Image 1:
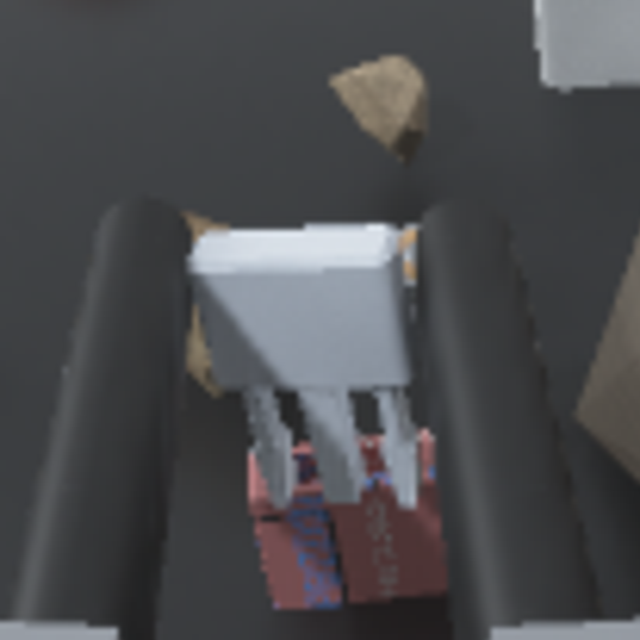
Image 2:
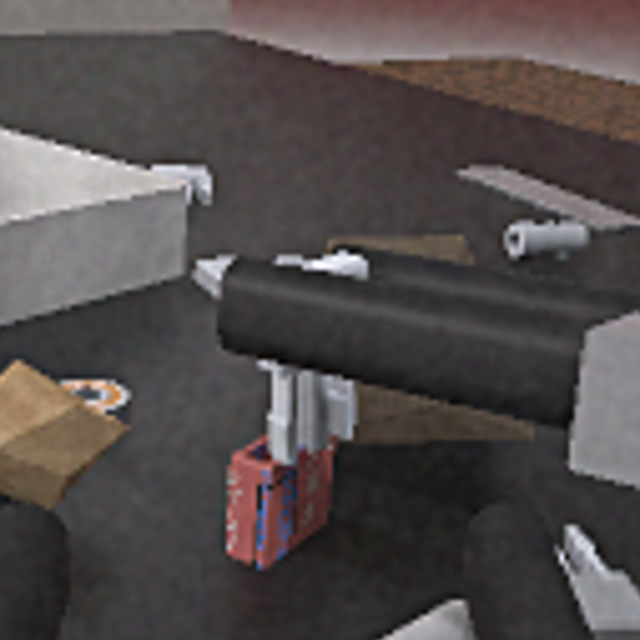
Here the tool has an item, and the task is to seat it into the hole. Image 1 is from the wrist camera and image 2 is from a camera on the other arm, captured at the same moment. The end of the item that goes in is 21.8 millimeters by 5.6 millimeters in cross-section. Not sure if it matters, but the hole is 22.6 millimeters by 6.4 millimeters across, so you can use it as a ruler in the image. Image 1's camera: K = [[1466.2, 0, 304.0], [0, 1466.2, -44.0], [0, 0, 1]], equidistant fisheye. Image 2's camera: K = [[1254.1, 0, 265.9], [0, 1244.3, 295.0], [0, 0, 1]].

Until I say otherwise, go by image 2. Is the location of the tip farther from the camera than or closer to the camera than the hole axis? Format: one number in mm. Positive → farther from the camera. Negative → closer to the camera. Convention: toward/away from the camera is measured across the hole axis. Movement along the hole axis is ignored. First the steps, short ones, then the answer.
Image 2: tip at (312, 447), hole at (285, 441)
Image 1: tip at (347, 492), hole at (343, 463)
Let g be the gap along the axis, d the offset away from image 2's camera, and s the offset to the right in image 2
s ≈ 6.0 mm
In image 2 it looks -0.7 mm out along the axis: 0.9 g + 0.43 d - 0.01 s = -0.7
In image 1 it looks -0.3 mm across the axis (right is positive): 0.91 d + 0.42 s = -0.3
Solving: g = 0.8 mm, d = -3.1 mm
=> -3.1

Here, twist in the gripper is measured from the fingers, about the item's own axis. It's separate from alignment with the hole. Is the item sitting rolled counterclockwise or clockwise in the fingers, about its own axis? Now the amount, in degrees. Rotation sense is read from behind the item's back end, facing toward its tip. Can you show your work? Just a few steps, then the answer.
Across its tip, its midline runs from (303, 442) to (322, 451)
Square in the fingers, that would run from (301, 443) to (323, 450)
So it's rolled about 13° clockwise
=> 13° clockwise

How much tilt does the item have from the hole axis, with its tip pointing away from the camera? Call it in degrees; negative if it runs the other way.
1

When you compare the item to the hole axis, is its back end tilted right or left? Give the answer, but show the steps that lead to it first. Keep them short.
Tip at (312, 447)
30 mm back along its center line: (314, 315)
If it were straight, that would be at (323, 315)
The difference has a component of 9.3 px left
At about 4.9 px/mm, that's 9.3 / 4.9 = 1.9 mm
Its back end leans asin(1.9 / 30) = 4° that way, so its tip points right
=> left

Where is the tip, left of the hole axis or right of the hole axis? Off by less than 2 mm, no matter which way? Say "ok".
right

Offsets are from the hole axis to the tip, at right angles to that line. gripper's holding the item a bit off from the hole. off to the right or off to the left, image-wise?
to the right

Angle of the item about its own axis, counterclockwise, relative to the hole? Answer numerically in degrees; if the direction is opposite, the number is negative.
-13
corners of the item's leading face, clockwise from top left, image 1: (281, 479), (422, 478), (415, 506), (272, 506)
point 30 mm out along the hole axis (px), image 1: (312, 291)
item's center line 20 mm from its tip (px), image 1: (319, 376)
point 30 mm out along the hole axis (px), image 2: (294, 311)
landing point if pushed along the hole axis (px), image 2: (312, 449)
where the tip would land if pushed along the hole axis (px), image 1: (347, 496)
